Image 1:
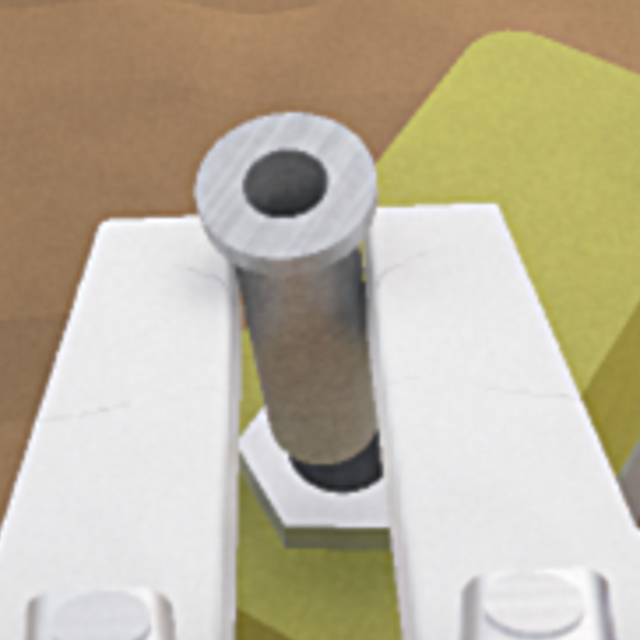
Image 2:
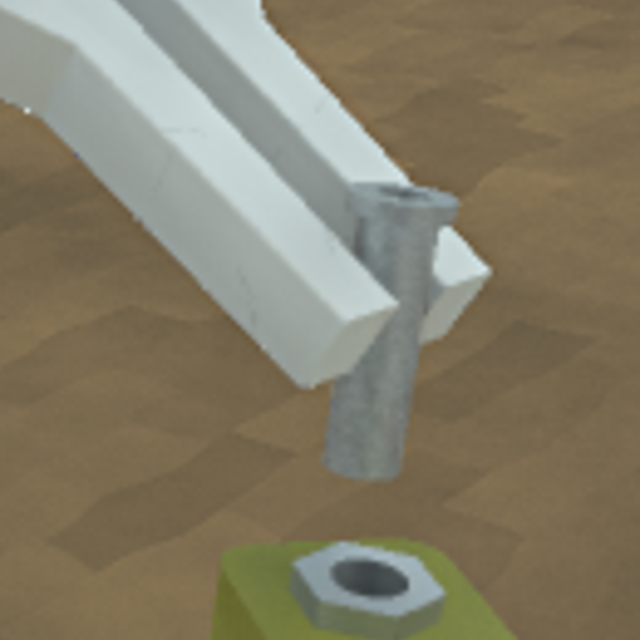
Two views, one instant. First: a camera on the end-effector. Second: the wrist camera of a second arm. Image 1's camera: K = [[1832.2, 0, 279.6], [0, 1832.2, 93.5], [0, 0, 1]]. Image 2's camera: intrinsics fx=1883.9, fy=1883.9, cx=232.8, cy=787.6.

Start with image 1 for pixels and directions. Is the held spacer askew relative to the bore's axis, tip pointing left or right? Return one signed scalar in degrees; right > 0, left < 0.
+4.4

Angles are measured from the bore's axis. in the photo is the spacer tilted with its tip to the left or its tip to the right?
right

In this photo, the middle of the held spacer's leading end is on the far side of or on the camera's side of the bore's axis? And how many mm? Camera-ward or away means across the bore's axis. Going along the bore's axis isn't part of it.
camera's side, 4.8 mm

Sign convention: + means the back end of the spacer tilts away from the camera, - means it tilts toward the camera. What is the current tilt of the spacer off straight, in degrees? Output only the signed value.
-4.4

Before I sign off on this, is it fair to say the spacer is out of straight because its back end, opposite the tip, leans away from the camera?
No
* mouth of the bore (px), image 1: (341, 445)
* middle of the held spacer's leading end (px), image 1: (324, 413)
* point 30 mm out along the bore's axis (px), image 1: (341, 218)
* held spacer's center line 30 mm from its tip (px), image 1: (286, 187)
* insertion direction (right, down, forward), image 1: [0.02, 0.70, 0.72]
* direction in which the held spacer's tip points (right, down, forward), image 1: [0.10, 0.64, 0.76]
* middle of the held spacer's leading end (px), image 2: (360, 467)
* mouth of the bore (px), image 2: (369, 578)
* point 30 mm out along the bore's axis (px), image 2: (415, 330)
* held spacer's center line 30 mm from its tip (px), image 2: (402, 197)
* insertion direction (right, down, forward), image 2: [-0.12, 0.82, 0.56]
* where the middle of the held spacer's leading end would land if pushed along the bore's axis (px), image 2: (344, 558)
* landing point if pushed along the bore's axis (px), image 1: (325, 494)
